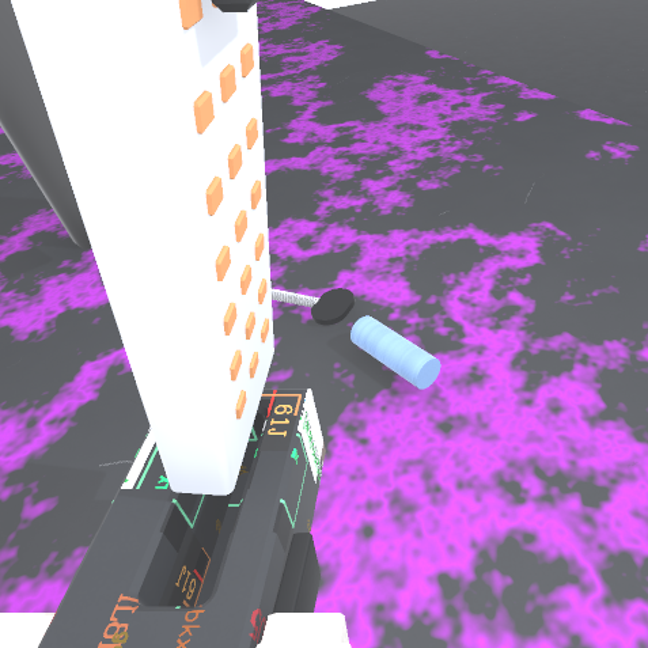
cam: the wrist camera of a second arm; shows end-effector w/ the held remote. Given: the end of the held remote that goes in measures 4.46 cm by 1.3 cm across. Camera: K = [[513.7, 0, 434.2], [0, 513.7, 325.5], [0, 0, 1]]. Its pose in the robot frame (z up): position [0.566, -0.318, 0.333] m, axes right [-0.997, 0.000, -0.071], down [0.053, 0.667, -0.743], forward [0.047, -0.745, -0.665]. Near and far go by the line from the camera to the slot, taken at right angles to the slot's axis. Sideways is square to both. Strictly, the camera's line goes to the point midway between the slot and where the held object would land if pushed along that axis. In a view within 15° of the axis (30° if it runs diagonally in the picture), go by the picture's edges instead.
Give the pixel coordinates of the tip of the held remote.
[229, 409]
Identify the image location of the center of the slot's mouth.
[208, 492]
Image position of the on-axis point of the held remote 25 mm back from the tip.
[217, 335]
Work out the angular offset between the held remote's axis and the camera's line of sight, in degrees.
38.5
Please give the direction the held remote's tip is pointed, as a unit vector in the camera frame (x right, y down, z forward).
[-0.17, 0.73, 0.67]
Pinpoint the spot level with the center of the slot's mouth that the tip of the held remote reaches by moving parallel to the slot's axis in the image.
[233, 419]
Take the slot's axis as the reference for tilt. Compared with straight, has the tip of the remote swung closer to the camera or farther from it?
farther
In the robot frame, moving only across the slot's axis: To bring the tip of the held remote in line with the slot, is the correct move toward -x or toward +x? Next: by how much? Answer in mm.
0 mm
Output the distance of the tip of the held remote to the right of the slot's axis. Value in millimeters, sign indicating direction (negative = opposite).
11
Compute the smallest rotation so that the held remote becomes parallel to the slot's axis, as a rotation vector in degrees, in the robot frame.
[1, 10, 0]
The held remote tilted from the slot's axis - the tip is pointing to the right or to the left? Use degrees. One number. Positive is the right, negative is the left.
-7.5
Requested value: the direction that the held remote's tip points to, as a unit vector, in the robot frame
[0.24, -0.01, -0.97]
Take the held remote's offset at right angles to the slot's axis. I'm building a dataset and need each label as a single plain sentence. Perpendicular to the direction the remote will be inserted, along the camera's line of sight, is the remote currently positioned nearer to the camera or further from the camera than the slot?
It is positioned further from the camera.
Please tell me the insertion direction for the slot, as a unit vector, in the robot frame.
[0.07, 0.00, -1.00]
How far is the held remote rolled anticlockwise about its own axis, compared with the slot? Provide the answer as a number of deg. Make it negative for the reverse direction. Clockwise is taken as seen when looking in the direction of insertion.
1.3
